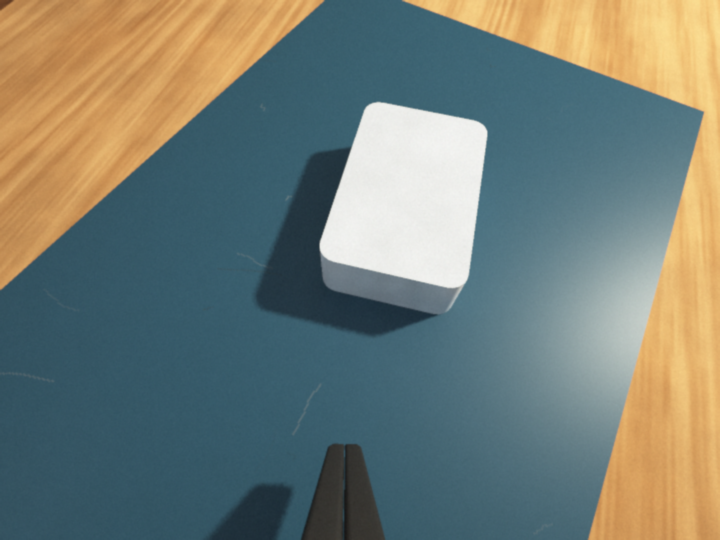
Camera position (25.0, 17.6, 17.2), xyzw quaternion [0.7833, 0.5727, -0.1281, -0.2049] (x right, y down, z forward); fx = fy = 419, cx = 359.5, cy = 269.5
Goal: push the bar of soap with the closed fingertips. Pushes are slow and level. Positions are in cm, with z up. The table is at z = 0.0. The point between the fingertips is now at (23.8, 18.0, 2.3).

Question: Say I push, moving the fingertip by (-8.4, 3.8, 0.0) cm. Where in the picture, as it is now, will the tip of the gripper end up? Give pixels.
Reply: (372, 219)

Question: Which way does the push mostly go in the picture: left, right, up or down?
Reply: up

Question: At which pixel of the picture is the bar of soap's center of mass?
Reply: (406, 202)

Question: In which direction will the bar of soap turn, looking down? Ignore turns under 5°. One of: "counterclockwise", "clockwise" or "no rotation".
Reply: clockwise

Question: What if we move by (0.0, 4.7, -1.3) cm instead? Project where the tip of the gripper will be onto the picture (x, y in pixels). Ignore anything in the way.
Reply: (464, 409)
